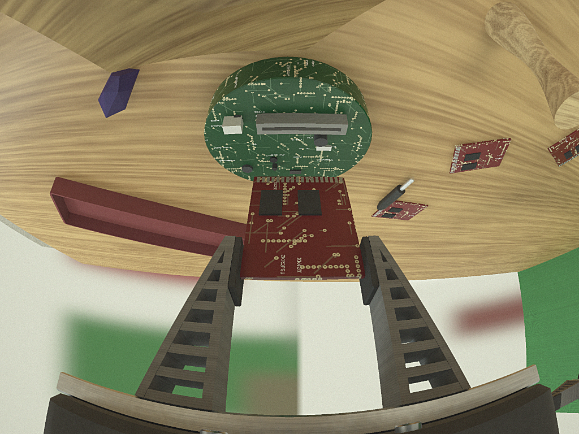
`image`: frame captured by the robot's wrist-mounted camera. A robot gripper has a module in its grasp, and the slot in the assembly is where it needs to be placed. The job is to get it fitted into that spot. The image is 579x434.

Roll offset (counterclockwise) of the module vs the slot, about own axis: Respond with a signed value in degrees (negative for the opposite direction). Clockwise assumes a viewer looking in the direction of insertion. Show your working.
Across its leading end, its midline runs from [254, 177] to [343, 178]
Matched to the slot, that would run from [254, 177] to [343, 178]
So it's rolled about 0°
Answer: 0

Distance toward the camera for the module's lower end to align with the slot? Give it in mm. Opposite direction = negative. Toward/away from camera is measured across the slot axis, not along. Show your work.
Leading end at [299, 177], slot at [302, 128]
Gap along the axis ≈ 29.1 mm
Pushed straight in, it lands at [298, 126]
Its miss has a component of 2.5 px toward the camera
Scale that way ≈ 1.39 px/mm
Offset = 2.5 / 1.39 = 1.8 mm
Answer: -1.8

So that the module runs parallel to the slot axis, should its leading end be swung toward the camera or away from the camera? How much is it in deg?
Toward, 21°

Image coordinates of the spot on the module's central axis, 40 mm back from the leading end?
[302, 255]

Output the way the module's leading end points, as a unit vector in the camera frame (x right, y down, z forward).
[0.00, -0.71, 0.70]
